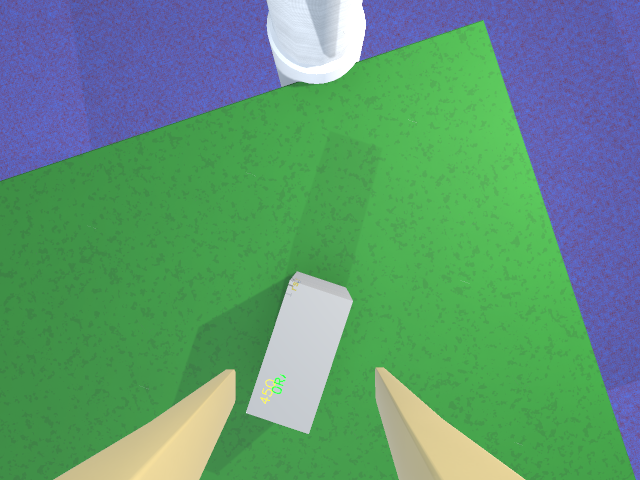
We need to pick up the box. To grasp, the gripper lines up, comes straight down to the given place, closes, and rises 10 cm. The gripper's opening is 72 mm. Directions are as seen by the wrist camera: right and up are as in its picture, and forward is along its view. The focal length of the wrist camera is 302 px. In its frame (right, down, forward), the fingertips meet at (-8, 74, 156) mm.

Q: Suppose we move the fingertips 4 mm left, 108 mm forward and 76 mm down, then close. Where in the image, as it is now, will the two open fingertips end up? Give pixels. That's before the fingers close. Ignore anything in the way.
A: (265, 411) and (348, 410)

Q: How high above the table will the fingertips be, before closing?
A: 28 mm

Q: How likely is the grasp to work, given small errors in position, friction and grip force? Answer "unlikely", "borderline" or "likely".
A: unlikely
